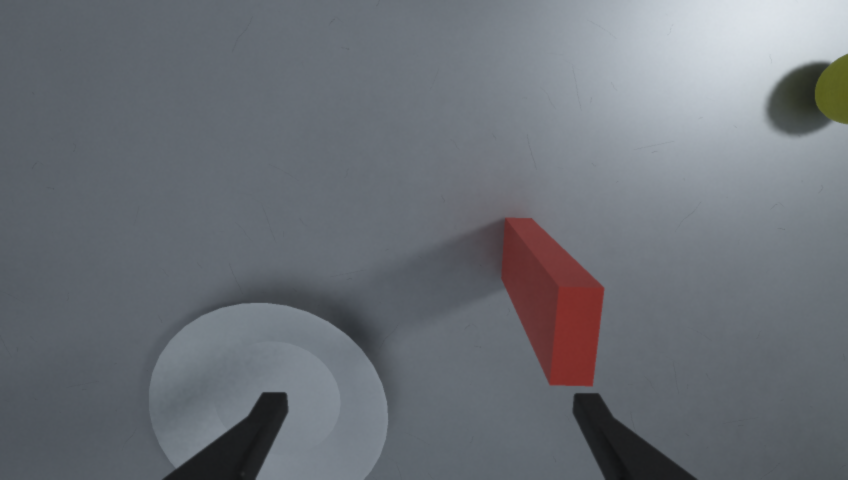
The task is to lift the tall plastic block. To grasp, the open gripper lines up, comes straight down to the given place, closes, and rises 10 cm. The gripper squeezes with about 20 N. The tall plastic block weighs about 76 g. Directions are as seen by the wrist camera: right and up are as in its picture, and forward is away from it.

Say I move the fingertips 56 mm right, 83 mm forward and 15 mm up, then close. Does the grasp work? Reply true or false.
true

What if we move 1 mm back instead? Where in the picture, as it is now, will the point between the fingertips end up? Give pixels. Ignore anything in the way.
[430, 404]

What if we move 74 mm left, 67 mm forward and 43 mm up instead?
[257, 251]

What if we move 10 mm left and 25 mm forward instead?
[400, 378]

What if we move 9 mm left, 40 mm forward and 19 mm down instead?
[405, 418]

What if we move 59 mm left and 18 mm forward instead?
[251, 384]

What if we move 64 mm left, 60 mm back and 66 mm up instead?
[49, 128]

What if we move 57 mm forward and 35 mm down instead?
[428, 441]

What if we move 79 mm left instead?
[159, 402]
